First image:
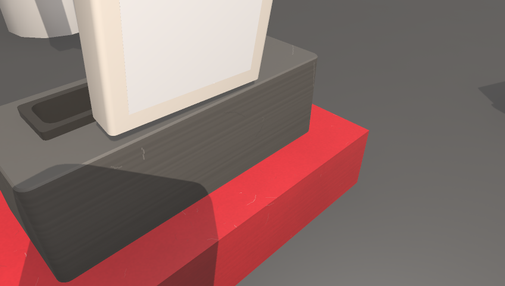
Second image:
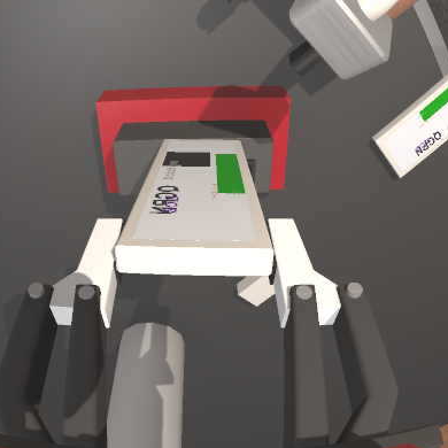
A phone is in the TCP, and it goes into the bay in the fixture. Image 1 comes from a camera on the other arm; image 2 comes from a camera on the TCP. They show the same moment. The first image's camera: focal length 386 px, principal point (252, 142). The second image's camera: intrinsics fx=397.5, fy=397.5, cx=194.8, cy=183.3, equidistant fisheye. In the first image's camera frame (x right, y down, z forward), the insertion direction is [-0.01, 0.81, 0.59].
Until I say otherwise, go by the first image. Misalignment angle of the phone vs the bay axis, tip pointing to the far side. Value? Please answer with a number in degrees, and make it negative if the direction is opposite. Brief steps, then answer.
If it were straight, the phone would be seen about 61° from end-on
It's seen about 53° from end-on
Its back end leans 61 - 53 = 8° to the near side, so its tip points to the far side
=> 8

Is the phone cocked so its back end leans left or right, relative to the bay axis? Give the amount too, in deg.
right, 6°

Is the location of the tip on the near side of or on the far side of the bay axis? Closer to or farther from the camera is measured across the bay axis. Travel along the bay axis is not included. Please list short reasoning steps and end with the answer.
The first image: tip at (184, 96), bay at (126, 83)
The second image: tip at (201, 146), bay at (212, 173)
Let g be the gap along the axis, d the offset away from the first image's camera, and s the offset to the right in the first image
s ≈ 14.7 mm
In the first image it looks -5.2 mm out along the axis: 0.9 g + 0.44 d - 0.03 s = -5.2
In the second image it looks -5.5 mm across the axis (right is positive): -0.52 d - 0.85 s = -5.5
Solving: g = 1.3 mm, d = -13.5 mm
=> near side

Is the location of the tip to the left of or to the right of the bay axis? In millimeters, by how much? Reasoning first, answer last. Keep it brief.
Tip at (184, 96), bay at (126, 83)
Gap along the axis ≈ 1.3 mm
Pushed straight in, it lands at (185, 100)
Its miss has a component of 55.4 px right
Scale that way ≈ 3.78 px/mm
Offset = 55.4 / 3.78 = 14.7 mm
=> right, 14.7 mm

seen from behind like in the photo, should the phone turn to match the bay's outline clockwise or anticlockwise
anticlockwise

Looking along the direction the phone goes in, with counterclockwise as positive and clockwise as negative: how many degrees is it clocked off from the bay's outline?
-2°
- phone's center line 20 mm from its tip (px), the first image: (187, 24)
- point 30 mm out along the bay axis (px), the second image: (214, 199)
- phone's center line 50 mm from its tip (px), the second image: (200, 173)
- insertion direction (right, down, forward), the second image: [0.01, -0.50, 0.87]
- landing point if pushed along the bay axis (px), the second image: (201, 146)

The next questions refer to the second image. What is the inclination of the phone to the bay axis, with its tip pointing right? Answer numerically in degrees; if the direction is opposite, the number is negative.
1
